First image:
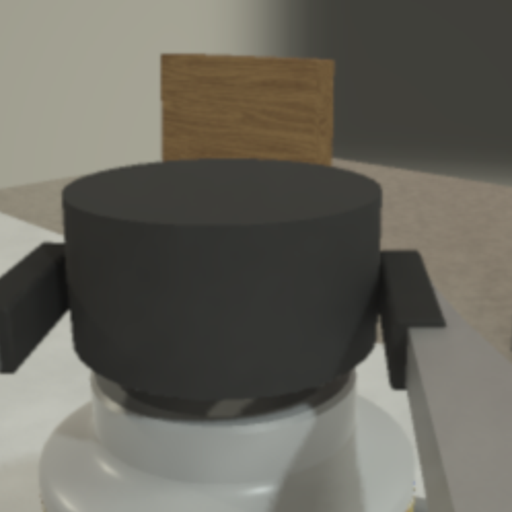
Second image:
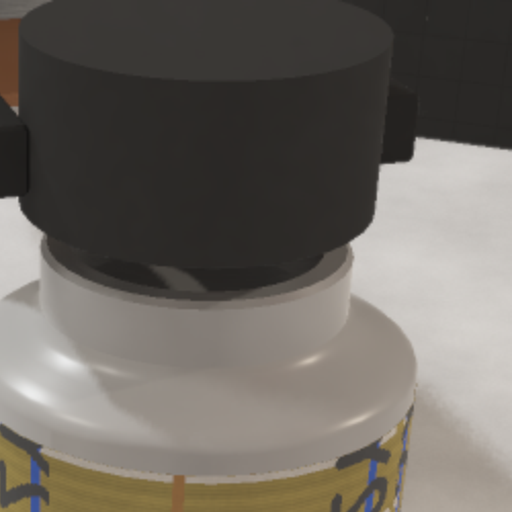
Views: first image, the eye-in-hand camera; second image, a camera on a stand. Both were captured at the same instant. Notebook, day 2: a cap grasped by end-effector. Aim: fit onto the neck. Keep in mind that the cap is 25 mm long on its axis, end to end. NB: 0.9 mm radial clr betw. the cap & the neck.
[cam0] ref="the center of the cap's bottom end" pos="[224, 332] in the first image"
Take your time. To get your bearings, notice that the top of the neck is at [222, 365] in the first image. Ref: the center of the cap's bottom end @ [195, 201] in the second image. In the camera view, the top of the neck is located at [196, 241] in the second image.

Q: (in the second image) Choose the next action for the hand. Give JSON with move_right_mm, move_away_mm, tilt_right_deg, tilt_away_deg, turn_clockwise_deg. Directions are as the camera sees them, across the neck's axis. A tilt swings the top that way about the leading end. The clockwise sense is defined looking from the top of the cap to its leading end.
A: {"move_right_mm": 0.4, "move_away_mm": 0.1, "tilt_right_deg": 0, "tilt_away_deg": 0, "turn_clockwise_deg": 0}
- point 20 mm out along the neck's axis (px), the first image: [219, 250]
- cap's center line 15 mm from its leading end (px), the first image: [222, 245]
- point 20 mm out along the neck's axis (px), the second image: [203, 104]
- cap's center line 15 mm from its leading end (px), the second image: [200, 98]
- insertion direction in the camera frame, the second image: [0.00, 0.87, 0.49]
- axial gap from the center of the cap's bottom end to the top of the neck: 6.0 mm
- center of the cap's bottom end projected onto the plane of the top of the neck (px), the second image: [193, 241]
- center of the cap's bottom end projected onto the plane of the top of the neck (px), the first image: [225, 365]
